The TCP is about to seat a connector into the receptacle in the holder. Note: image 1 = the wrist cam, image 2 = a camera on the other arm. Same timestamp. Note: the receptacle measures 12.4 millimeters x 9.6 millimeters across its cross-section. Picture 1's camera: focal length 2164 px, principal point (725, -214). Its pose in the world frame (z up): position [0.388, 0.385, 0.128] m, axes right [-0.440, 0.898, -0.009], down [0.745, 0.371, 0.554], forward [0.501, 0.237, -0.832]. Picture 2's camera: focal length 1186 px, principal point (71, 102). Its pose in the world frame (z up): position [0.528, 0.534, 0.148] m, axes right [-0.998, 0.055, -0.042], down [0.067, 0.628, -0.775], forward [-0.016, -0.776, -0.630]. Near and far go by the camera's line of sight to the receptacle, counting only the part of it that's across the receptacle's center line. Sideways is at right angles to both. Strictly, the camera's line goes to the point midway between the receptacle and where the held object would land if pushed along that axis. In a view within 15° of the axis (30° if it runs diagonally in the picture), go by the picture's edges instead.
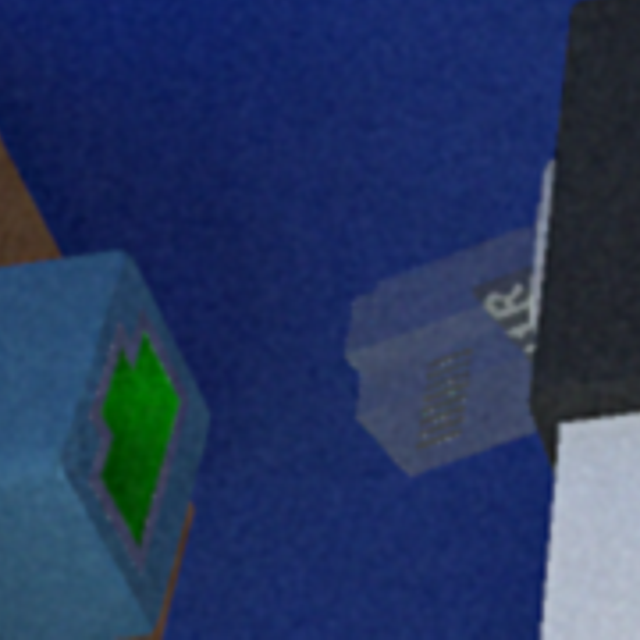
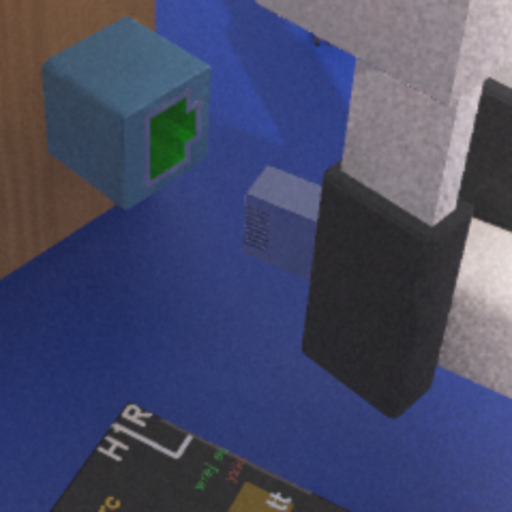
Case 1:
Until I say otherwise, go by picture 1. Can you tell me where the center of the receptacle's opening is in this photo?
(141, 437)

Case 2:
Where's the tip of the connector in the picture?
(391, 378)

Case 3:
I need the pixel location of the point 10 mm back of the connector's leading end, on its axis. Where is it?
(520, 331)

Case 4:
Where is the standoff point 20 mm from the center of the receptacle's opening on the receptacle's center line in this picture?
(427, 399)

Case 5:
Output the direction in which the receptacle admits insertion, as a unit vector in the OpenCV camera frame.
[-0.98, 0.16, 0.12]

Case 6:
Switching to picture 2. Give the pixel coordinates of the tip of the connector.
(253, 208)

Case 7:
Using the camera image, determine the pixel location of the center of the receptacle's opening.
(168, 139)

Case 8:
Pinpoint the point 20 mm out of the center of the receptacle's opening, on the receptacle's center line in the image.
(269, 207)

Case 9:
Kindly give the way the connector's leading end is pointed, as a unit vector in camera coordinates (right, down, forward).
[-0.83, -0.33, 0.45]

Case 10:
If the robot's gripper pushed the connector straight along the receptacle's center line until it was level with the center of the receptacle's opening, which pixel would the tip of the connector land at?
(168, 150)

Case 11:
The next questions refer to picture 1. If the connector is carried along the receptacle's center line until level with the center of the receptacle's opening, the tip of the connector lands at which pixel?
(148, 411)

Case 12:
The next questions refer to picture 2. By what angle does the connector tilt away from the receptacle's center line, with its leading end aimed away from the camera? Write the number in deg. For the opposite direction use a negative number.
-10

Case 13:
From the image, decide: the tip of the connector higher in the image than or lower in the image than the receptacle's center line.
lower

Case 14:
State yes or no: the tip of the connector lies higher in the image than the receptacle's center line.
no

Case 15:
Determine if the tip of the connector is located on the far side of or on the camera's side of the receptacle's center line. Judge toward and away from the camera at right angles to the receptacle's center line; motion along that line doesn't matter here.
far side

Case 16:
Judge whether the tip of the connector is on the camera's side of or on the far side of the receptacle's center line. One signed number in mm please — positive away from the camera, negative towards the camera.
1.7

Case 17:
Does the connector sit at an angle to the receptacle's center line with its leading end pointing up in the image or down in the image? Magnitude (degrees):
12 deg down

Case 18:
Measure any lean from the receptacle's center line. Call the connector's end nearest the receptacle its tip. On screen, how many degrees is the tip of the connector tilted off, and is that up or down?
12°, down

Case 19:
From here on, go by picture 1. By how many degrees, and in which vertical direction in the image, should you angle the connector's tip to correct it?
11° up

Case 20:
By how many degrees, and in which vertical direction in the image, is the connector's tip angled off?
11° down
